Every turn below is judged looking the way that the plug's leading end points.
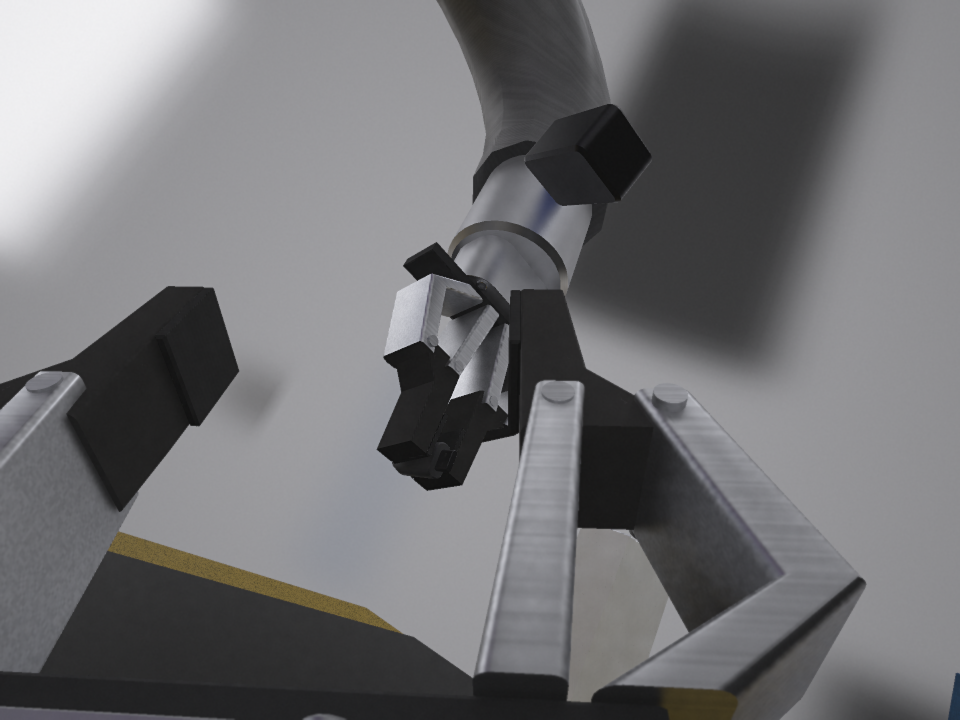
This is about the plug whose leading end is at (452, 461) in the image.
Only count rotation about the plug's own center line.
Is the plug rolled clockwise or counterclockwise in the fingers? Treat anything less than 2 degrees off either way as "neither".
Clockwise
